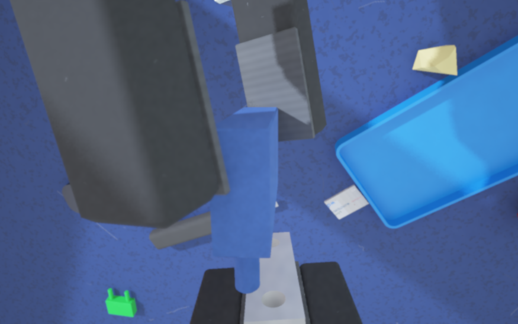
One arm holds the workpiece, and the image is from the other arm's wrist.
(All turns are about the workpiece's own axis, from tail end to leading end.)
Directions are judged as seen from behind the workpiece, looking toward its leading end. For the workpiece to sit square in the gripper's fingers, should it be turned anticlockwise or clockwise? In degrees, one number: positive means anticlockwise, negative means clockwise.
-25
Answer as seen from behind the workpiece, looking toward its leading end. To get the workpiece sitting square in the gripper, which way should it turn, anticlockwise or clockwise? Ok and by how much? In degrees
25° clockwise
